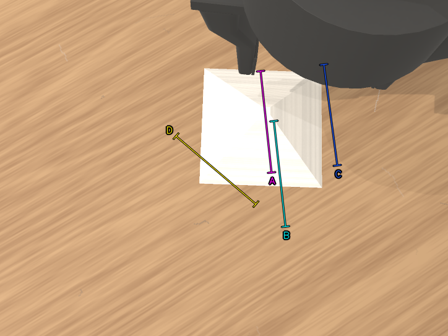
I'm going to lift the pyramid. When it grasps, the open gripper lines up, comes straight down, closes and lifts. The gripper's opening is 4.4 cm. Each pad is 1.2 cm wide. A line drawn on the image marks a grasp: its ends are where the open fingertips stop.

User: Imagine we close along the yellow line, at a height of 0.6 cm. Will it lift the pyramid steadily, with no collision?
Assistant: No
